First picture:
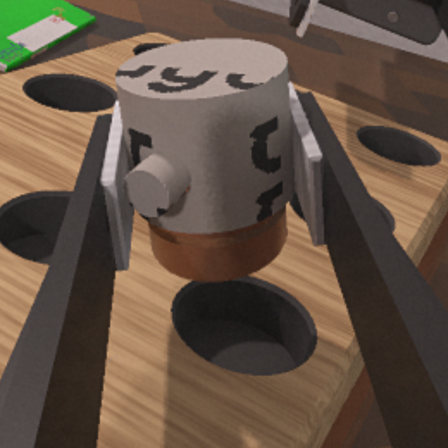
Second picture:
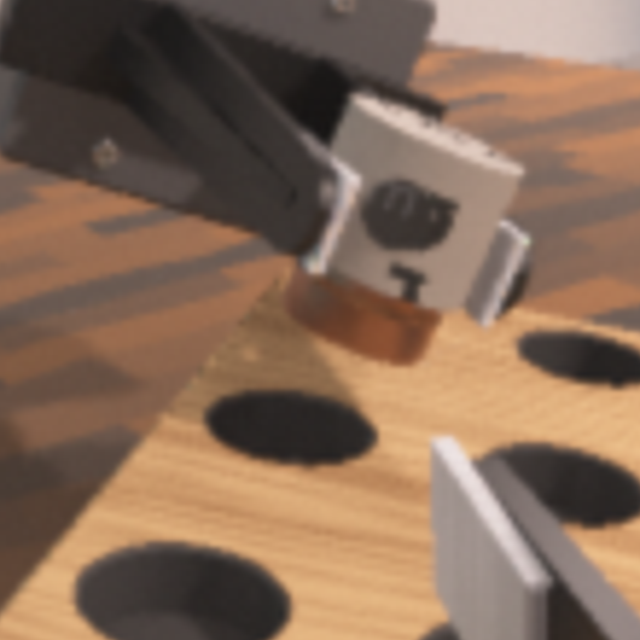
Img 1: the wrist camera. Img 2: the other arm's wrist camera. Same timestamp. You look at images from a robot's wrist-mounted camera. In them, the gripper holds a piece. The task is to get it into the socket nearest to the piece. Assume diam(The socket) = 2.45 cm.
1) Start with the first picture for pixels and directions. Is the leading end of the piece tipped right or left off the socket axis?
Right
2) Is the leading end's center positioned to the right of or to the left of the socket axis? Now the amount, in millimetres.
Left, 7.3 mm
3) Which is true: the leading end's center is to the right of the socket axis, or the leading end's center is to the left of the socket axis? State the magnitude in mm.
Left, 7.3 mm
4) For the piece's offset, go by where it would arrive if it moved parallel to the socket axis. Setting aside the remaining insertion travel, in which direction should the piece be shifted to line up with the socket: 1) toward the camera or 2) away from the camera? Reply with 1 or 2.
2
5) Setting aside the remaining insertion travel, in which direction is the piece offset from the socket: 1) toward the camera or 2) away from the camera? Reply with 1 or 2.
1
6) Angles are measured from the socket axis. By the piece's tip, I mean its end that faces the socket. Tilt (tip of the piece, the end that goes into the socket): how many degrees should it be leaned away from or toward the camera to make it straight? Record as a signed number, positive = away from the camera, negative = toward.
-3°
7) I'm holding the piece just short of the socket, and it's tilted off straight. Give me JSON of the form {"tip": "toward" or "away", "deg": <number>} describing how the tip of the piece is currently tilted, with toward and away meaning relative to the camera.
{"tip": "away", "deg": 3}
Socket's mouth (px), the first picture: x=244, y=319
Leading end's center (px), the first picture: x=220, y=241
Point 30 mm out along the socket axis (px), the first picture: x=284, y=169
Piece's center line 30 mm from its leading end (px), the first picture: x=202, y=74
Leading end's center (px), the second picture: x=350, y=331
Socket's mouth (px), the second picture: x=290, y=425
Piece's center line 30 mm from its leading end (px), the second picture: x=433, y=143
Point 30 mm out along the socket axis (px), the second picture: x=313, y=233
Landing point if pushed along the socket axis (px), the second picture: x=338, y=423
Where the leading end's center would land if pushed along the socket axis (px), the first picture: x=202, y=314
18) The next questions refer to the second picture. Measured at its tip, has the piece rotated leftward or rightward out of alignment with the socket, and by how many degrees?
Leftward, 16°
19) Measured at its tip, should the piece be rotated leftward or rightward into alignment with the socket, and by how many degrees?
Rightward, 16°
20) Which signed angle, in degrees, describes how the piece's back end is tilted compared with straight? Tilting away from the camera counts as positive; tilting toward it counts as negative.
+6°
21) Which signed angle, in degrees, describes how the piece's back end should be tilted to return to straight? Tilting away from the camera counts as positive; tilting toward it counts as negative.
-6°
